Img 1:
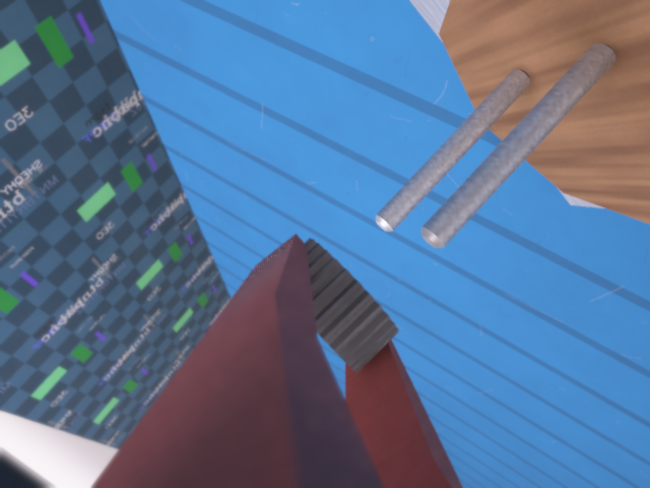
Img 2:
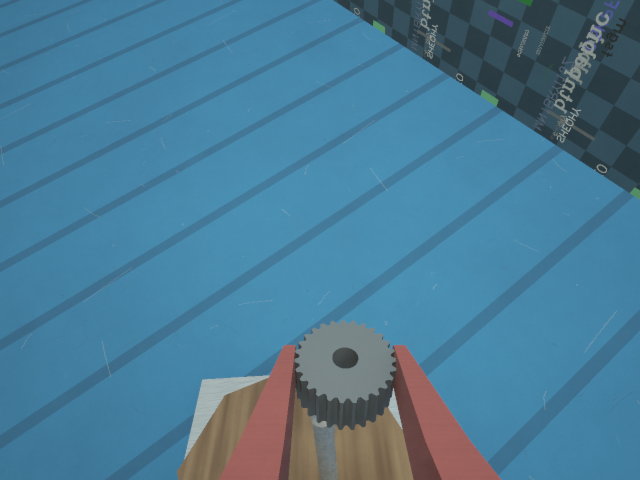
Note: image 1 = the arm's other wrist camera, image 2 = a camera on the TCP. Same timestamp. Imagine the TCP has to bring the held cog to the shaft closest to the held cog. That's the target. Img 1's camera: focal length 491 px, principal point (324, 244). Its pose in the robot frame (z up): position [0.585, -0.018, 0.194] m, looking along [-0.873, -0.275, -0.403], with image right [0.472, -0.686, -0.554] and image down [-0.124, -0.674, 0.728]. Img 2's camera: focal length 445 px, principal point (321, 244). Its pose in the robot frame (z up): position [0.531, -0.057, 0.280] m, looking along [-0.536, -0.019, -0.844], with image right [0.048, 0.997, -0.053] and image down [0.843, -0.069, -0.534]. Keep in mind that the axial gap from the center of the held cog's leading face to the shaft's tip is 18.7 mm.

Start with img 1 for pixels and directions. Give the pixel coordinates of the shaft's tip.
(429, 241)
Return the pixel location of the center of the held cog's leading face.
(353, 284)
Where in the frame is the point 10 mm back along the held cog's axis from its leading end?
(318, 318)
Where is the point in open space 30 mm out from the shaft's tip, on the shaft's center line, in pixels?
(335, 341)
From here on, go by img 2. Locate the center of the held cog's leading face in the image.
(343, 385)
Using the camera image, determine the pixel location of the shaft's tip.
(321, 415)
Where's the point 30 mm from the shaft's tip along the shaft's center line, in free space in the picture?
(314, 351)
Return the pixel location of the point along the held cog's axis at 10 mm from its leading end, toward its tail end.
(345, 362)
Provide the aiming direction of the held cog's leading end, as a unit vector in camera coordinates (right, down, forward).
[0.00, 0.79, 0.61]
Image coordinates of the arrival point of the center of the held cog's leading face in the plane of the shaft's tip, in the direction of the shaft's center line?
(346, 423)
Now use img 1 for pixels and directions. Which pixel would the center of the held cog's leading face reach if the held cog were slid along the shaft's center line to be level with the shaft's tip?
(413, 219)
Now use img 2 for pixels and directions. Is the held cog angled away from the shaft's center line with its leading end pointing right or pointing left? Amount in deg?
Left, 4°
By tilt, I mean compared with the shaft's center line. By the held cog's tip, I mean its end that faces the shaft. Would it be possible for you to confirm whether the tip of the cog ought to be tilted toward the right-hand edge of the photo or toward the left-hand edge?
It ought to be tilted toward the right-hand edge.
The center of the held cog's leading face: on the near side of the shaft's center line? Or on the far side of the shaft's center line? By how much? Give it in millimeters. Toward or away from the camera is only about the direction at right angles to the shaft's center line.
Near side, 3.3 mm
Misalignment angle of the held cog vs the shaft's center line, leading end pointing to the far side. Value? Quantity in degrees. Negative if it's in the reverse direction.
1
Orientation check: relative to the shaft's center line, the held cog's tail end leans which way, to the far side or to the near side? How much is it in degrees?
Near side, 1°
